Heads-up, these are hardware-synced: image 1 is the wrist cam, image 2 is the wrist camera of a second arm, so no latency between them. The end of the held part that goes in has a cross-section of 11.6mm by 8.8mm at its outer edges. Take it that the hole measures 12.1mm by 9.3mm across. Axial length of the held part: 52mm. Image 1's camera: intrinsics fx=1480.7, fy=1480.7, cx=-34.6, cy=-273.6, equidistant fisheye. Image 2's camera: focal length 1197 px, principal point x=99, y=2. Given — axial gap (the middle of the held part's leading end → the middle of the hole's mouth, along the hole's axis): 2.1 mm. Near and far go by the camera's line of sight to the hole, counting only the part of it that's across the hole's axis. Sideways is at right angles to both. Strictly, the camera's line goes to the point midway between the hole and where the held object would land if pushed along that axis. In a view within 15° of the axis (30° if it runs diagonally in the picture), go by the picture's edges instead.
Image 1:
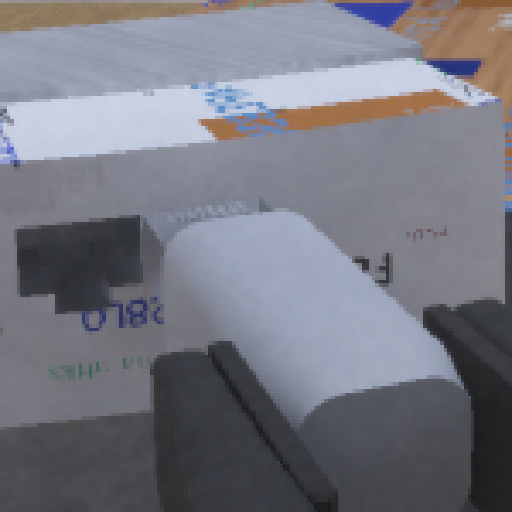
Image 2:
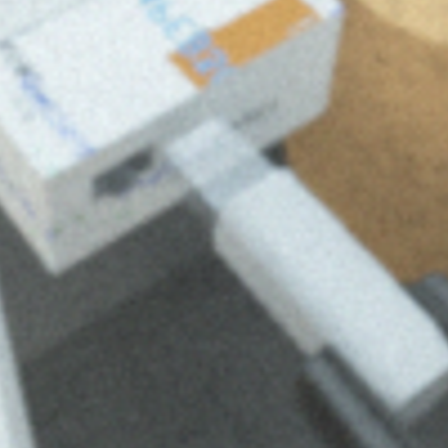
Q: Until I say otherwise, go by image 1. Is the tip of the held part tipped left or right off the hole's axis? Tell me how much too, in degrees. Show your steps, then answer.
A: Tip at x=202, y=237
50 mm back along its center line: x=375, y=454
If it were straight, that would be at x=375, y=454
The difference has a component of 0.0 px left
At about 15.5 px/mm, that's 0.0 / 15.5 = 0.0 mm
Its tail end leans asin(0.0 / 50) = 0° that way
Answer: 0°
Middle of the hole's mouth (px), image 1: x=80, y=256
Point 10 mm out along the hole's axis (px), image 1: x=96, y=290
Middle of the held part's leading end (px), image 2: x=190, y=142
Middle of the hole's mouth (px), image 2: x=123, y=172
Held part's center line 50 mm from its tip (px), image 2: x=413, y=387
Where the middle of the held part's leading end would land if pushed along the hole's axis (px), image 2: x=182, y=133
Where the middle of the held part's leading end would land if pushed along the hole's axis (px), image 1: x=197, y=231
